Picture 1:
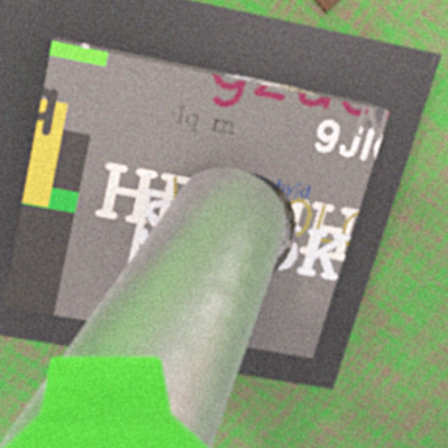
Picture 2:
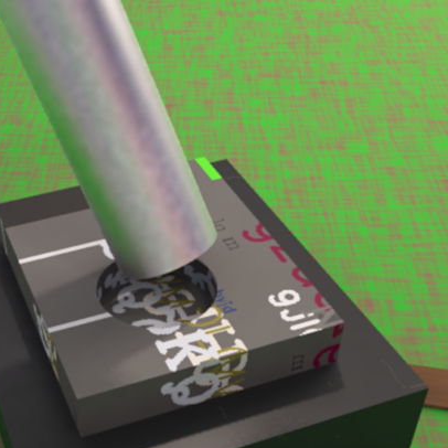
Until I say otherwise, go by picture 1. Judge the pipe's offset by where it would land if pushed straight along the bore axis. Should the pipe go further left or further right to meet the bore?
right
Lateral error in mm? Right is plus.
-3.7 mm
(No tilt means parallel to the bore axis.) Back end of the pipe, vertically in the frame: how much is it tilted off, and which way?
9.8°, down
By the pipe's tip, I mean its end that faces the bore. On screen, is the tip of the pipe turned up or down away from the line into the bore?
up
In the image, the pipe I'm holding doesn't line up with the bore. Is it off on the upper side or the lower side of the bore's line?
upper
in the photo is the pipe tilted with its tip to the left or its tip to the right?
right
